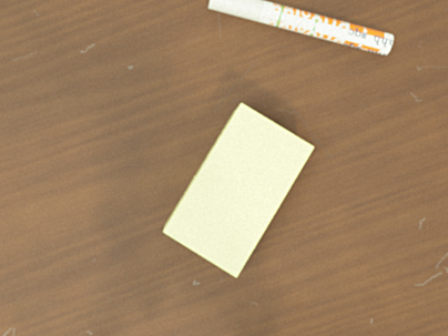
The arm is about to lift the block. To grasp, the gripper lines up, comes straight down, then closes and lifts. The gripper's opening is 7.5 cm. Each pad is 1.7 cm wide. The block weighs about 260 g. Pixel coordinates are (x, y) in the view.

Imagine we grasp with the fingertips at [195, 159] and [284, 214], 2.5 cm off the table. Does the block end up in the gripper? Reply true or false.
true
